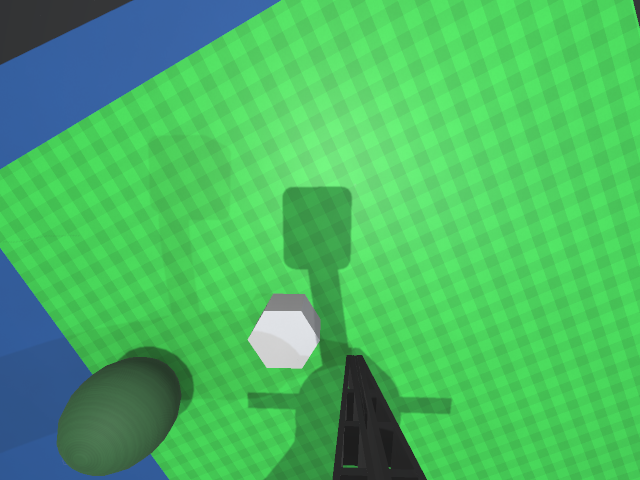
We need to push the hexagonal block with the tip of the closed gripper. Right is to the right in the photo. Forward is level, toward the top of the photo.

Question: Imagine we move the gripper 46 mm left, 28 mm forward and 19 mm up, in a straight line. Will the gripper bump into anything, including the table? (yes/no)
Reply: yes

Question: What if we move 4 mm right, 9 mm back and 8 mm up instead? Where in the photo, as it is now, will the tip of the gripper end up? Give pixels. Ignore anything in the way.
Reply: (362, 387)
